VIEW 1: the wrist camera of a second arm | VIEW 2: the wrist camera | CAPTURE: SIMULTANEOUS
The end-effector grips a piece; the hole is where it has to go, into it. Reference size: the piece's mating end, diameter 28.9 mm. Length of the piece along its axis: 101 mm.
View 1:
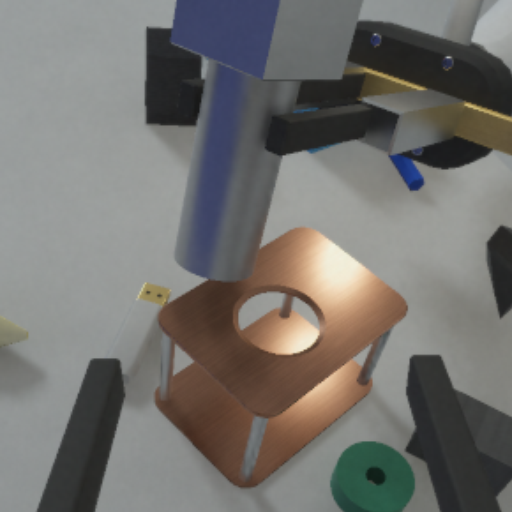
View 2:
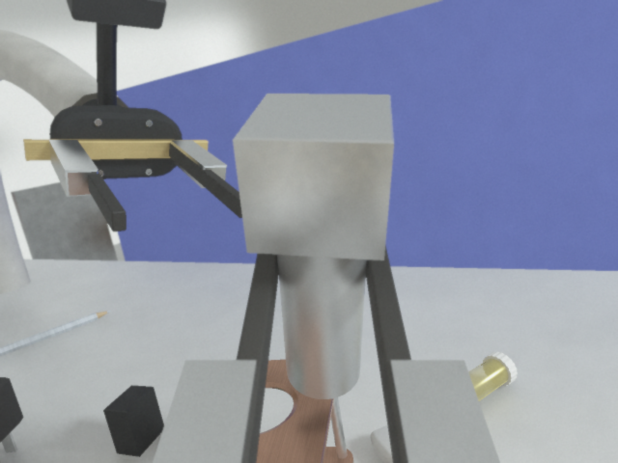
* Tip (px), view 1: (214, 261)
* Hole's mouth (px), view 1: (279, 319)
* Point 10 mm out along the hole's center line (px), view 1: (284, 301)
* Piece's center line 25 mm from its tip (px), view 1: (228, 194)
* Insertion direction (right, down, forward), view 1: [-0.12, 0.61, 0.78]
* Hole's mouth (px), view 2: (256, 407)
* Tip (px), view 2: (323, 367)
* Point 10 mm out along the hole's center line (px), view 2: (251, 384)
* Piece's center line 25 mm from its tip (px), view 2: (322, 321)
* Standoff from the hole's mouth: 11.3 mm
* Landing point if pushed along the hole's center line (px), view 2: (327, 392)
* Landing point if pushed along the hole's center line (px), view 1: (211, 283)
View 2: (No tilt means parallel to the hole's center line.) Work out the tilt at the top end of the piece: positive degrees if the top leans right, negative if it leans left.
+4°
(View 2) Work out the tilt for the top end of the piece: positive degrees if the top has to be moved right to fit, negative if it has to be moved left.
-4°
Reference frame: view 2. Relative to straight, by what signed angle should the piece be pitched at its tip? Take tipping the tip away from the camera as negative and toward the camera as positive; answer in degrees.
+20°
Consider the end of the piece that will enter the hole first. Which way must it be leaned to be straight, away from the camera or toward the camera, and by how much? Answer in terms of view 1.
Away from the camera, 20°
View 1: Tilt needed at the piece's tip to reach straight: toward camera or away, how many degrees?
Away, 20°
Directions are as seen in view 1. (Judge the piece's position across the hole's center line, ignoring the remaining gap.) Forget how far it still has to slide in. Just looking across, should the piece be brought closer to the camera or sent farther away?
closer
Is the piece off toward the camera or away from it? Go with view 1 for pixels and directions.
away
